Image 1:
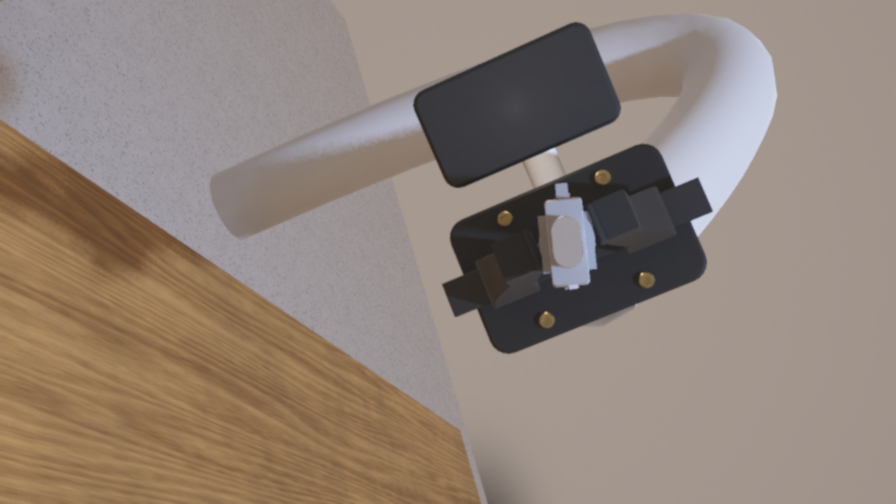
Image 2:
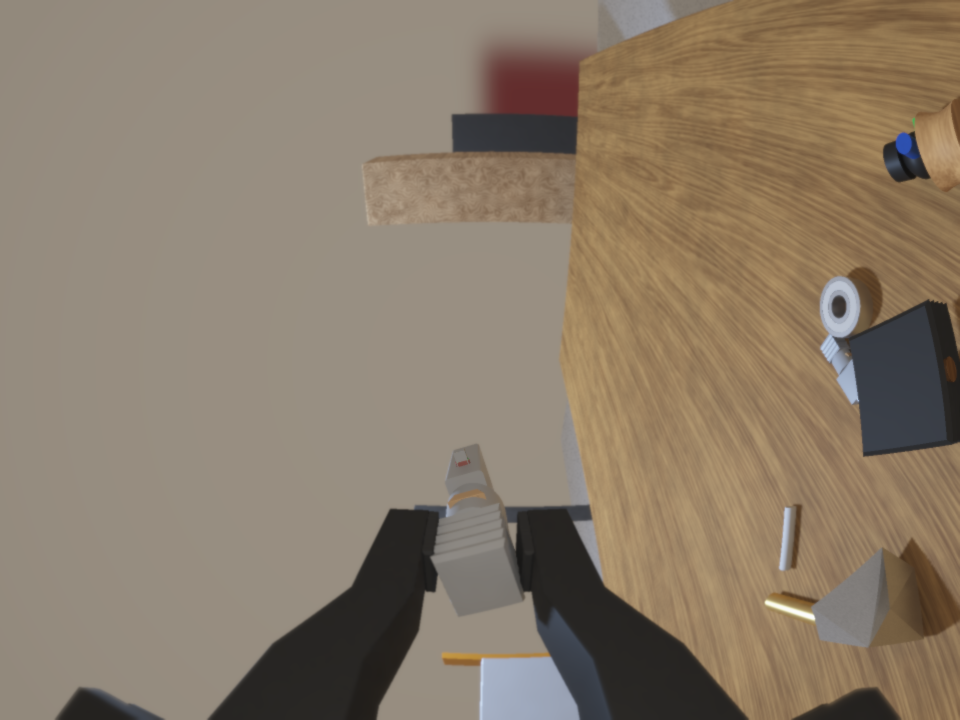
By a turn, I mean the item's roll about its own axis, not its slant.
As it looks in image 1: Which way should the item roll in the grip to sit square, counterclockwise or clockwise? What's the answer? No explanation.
Counterclockwise

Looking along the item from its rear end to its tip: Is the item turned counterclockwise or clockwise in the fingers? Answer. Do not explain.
Counterclockwise

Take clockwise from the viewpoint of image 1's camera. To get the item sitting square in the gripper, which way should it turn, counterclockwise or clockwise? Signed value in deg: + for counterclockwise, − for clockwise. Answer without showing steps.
17

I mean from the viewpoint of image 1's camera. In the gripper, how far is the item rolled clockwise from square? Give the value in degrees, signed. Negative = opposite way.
17
